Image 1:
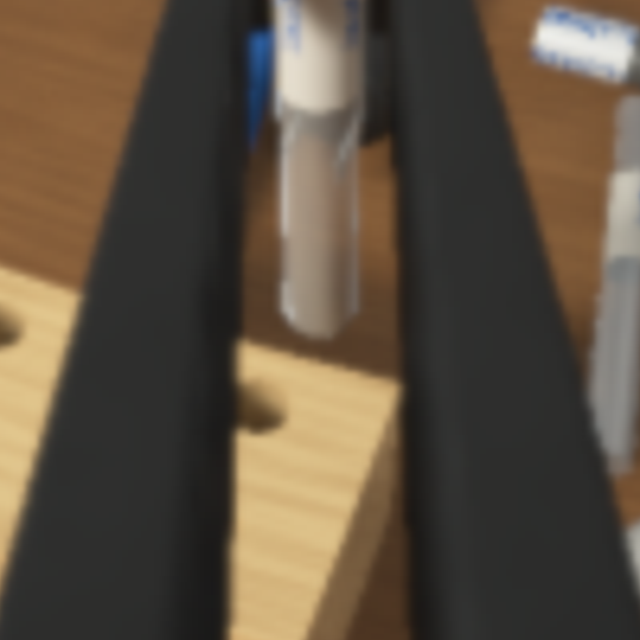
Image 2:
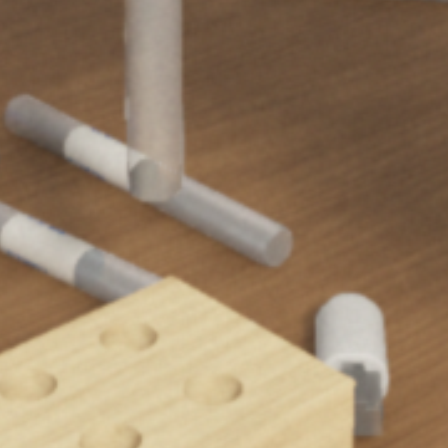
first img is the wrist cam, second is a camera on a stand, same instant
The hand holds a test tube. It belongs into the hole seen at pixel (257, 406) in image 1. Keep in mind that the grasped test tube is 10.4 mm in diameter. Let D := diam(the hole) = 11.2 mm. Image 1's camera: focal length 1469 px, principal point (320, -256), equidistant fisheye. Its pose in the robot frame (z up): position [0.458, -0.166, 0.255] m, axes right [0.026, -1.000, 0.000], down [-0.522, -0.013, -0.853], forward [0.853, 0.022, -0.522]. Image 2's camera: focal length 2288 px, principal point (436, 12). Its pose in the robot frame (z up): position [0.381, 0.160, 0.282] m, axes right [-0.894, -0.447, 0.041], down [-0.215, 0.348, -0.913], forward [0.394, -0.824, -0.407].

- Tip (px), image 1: (319, 311)
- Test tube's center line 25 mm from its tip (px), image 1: (319, 206)
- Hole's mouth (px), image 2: (128, 337)
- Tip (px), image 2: (155, 190)
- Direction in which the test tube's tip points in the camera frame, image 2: [-0.04, 0.91, 0.41]
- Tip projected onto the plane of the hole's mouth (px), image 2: (156, 312)
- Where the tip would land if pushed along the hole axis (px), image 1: (319, 406)
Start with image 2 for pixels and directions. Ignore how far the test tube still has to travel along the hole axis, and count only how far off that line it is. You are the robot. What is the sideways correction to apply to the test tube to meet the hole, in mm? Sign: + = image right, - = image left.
-5.4 mm
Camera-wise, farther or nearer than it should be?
Farther
